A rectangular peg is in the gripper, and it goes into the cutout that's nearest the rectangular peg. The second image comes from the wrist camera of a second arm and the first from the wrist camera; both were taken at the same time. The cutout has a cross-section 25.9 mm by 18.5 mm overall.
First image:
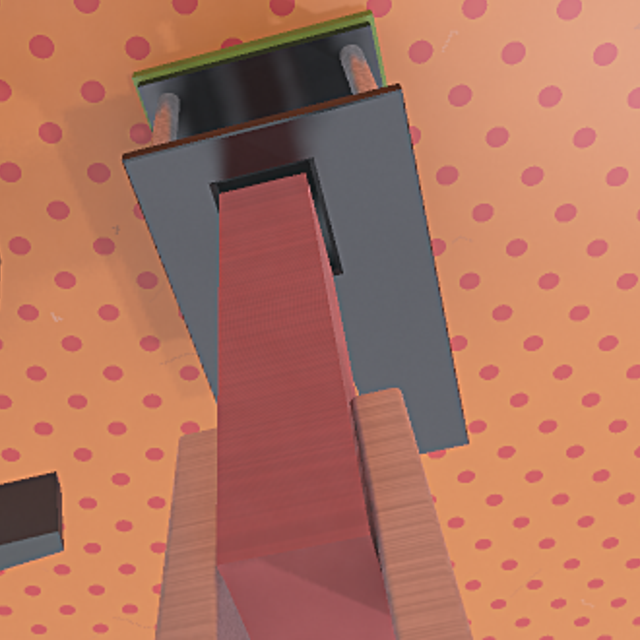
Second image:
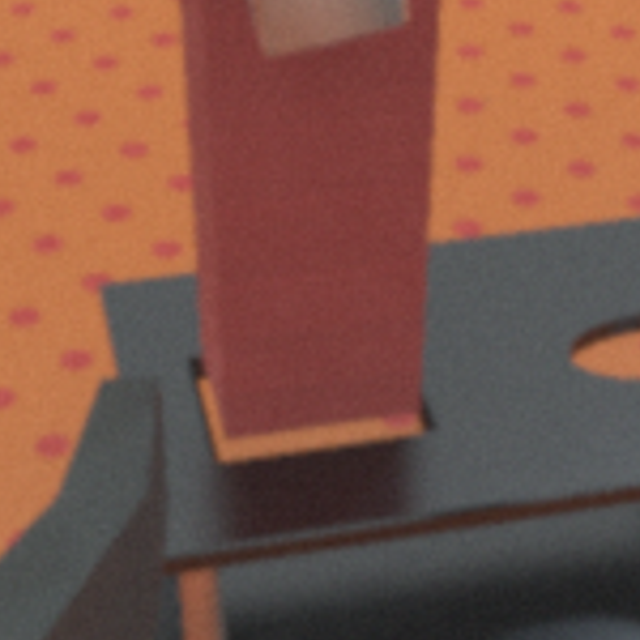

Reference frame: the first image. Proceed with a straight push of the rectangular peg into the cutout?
Yes. It's lined up and straight, so guide it straight in.
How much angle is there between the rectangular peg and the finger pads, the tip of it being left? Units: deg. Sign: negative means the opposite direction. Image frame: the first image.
-1
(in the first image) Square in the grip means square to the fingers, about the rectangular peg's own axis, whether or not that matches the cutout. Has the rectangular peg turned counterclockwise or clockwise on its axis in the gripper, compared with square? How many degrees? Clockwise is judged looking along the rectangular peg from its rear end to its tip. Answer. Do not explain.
0 deg
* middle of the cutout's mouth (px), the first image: [278, 230]
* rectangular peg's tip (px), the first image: [277, 235]
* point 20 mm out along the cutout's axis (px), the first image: [285, 291]
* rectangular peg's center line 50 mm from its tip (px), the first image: [297, 427]
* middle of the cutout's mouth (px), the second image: [309, 393]
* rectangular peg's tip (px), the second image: [309, 383]
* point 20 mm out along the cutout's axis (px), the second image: [308, 261]
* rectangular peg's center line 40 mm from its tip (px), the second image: [306, 97]
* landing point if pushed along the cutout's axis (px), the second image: [309, 394]
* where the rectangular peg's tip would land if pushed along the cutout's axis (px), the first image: [277, 230]
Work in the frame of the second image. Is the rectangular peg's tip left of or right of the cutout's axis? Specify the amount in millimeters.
0.0 mm
